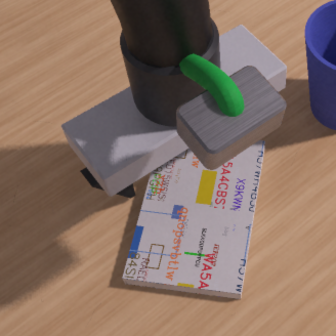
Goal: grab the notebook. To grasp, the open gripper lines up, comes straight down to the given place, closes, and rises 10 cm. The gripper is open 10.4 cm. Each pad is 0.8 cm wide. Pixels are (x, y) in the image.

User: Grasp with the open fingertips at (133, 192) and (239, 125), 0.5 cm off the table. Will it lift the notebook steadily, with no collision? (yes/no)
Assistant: no
